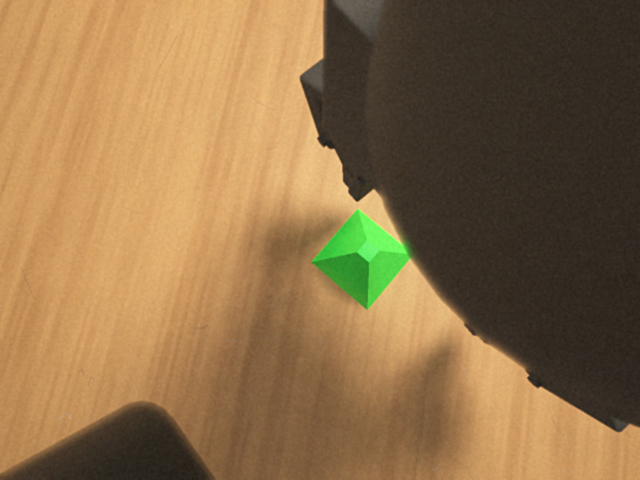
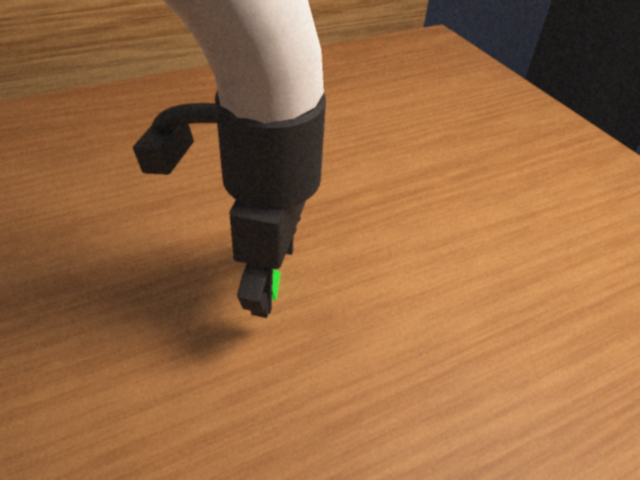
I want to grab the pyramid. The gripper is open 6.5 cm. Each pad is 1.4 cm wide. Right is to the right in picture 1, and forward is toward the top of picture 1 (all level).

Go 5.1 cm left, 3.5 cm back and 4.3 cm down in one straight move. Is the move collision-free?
No.
